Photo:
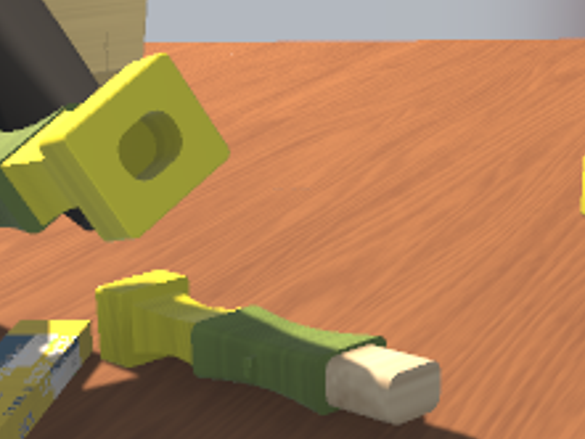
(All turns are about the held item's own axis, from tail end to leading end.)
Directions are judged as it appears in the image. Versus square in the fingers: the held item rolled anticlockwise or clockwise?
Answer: Anticlockwise
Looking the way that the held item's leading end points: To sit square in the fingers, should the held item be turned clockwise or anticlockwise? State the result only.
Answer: Anticlockwise
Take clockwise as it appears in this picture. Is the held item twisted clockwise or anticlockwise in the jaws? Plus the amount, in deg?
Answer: 28° anticlockwise
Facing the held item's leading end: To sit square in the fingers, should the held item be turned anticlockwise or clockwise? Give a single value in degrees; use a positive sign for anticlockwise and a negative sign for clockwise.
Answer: -28
